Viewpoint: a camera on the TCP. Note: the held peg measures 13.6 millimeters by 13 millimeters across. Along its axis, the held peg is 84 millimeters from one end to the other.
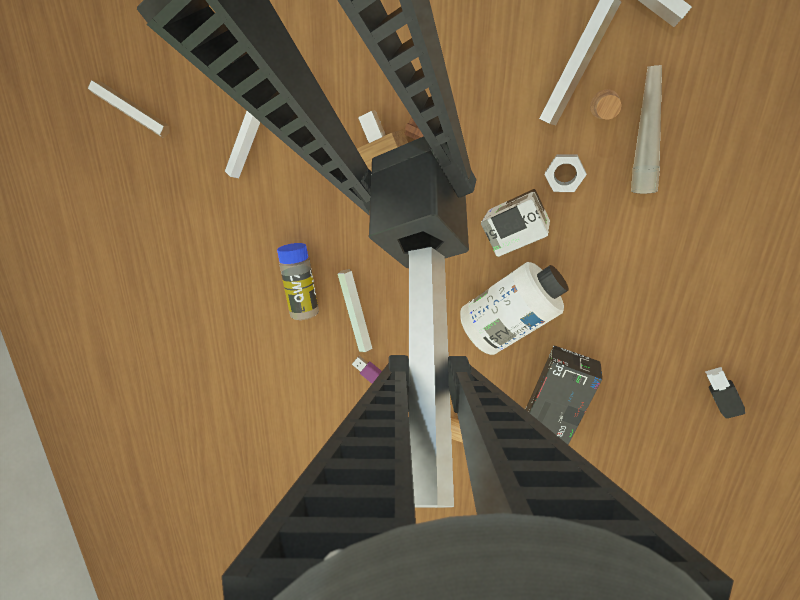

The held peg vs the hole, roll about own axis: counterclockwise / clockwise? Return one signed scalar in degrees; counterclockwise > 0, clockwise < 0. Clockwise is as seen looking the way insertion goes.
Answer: -11
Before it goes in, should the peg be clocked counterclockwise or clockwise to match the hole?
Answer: counterclockwise
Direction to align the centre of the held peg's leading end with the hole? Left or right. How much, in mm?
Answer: 1.7 mm left
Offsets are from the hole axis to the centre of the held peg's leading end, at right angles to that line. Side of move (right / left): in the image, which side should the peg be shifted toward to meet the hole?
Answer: Left
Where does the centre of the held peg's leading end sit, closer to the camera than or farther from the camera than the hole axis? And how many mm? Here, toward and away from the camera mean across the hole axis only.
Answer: 4.0 mm farther
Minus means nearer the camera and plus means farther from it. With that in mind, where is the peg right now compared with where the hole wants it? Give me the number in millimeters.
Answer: +4.0 mm
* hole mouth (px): x=419, y=244
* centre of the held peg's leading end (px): x=424, y=256
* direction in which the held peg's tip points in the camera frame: [0.01, -0.91, 0.42]
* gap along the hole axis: 2.5 mm
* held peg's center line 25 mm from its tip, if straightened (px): x=426, y=319
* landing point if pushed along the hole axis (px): x=424, y=250
